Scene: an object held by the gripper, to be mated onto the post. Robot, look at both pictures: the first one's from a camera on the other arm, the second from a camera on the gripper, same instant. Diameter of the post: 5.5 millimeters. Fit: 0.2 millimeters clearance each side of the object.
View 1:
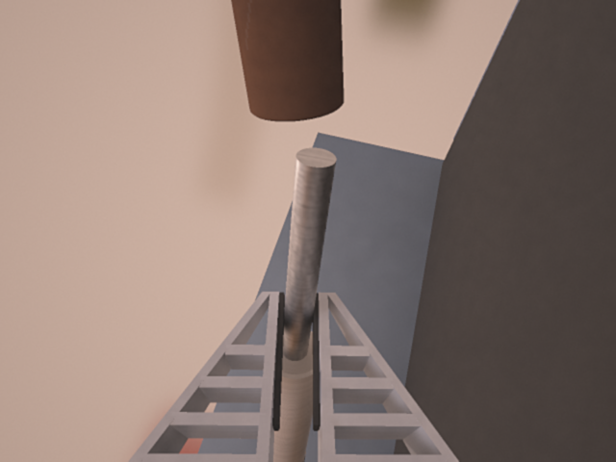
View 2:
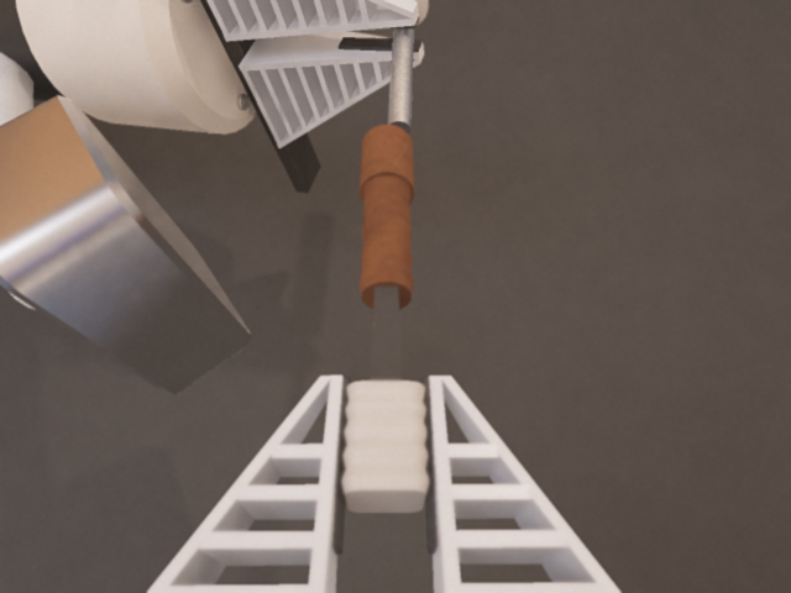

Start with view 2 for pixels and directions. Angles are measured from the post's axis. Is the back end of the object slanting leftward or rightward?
It slants rightward.
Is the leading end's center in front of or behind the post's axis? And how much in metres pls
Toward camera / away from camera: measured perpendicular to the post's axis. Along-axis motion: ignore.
In front, 0.0026 m
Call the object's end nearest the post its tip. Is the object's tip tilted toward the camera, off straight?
No.
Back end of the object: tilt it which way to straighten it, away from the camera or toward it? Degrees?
Away from the camera, 10°
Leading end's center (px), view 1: [297, 106]
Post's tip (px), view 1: [316, 157]
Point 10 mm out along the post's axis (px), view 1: [324, 81]
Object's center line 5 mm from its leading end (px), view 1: [292, 61]
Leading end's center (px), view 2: [387, 145]
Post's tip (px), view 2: [399, 129]
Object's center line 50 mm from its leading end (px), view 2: [386, 335]
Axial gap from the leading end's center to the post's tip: 0.0075 m
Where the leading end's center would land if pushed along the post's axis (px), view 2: [388, 120]
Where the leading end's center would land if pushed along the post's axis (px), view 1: [293, 162]
